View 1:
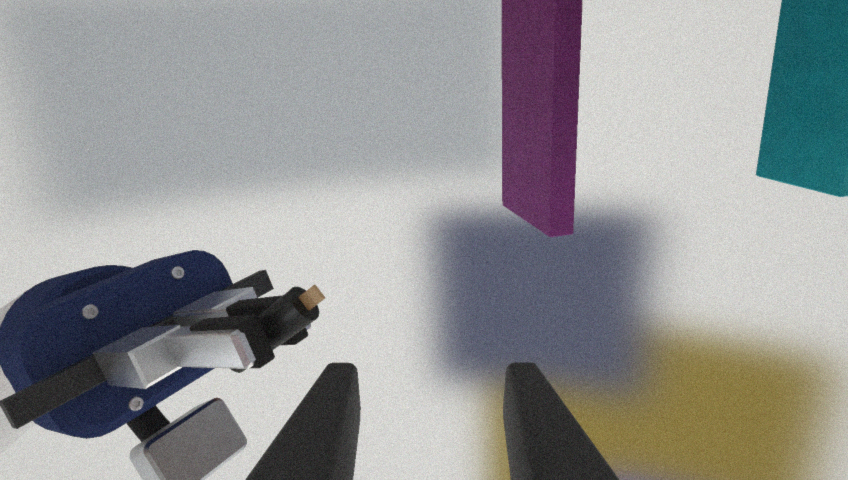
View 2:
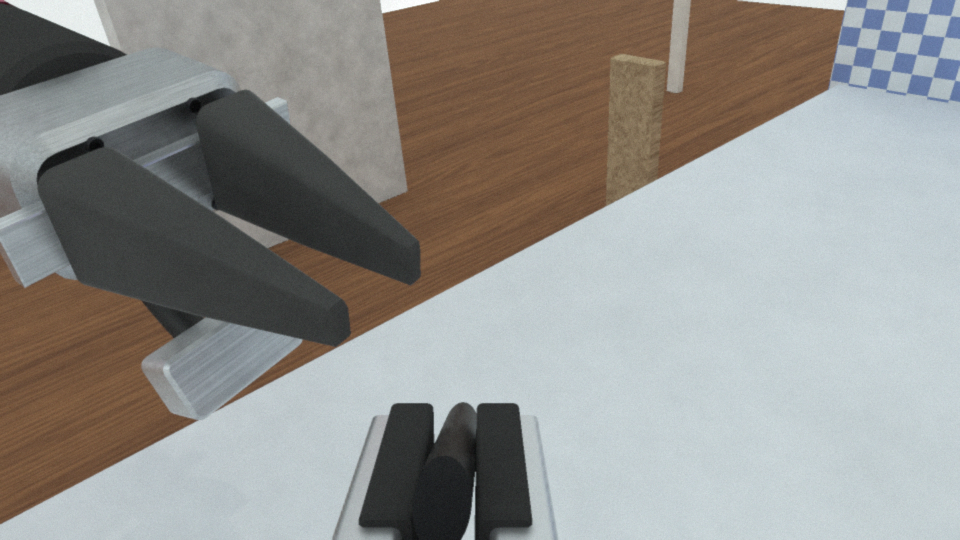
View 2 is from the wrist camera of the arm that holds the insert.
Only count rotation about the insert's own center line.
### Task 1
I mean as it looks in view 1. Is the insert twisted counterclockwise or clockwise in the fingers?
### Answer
counterclockwise
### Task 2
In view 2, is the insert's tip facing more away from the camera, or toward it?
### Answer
away
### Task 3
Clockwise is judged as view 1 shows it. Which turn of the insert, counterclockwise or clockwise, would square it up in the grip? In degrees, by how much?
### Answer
5 deg clockwise
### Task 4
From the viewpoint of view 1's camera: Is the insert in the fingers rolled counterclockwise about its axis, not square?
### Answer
yes
